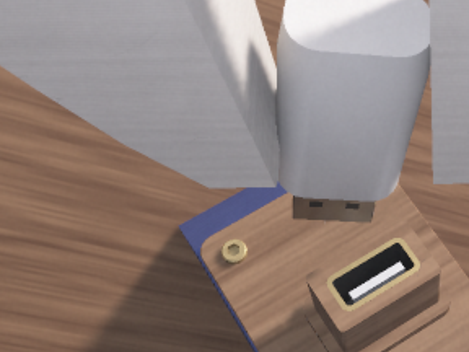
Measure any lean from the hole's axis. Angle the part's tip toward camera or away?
toward
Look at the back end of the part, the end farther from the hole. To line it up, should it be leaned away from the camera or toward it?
Away
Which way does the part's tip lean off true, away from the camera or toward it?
Away
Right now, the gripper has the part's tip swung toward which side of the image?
Left
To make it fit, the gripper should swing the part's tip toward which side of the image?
Right
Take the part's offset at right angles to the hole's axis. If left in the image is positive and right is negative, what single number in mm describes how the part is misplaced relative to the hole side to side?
+4.7 mm
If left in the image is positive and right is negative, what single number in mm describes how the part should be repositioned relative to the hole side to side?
-4.7 mm
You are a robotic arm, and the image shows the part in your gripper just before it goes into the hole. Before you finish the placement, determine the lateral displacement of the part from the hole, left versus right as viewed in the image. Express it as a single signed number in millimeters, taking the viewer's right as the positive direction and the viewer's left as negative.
-4.7 mm
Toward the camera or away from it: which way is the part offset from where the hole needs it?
Away
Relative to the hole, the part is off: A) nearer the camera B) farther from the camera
B
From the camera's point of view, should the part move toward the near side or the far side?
Toward the near side.
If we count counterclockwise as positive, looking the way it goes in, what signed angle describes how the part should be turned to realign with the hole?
33°
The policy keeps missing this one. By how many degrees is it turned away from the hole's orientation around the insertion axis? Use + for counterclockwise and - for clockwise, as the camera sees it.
-33°
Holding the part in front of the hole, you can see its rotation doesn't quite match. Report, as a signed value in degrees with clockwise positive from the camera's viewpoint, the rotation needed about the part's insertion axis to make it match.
-33 degrees
